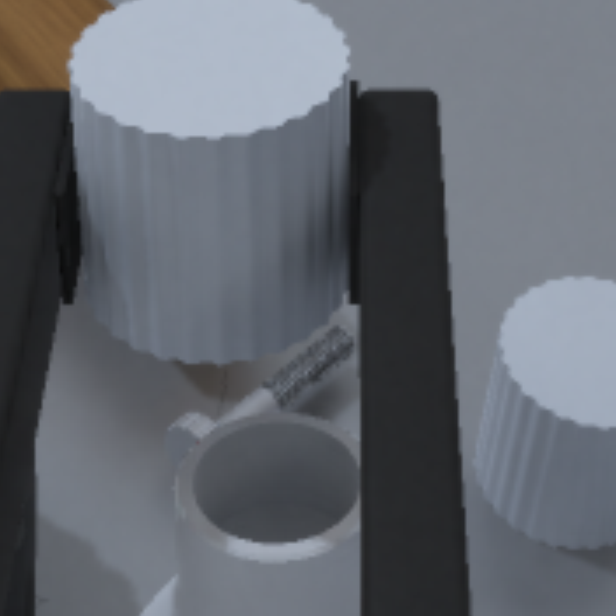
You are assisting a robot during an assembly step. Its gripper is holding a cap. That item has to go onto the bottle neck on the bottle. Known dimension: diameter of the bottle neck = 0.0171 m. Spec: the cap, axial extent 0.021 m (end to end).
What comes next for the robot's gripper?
Move the cap 4.4 mm right and 6.8 mm toward the camera. Then push it straight on.
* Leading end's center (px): [217, 275]
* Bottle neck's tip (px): [276, 480]
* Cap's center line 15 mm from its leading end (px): [212, 125]
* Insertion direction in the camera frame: [0.00, 0.89, 0.46]
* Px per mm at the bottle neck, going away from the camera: 8.7
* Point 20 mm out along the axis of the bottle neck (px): [273, 290]
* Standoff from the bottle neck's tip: 16.2 mm
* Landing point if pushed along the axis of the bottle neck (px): [222, 425]
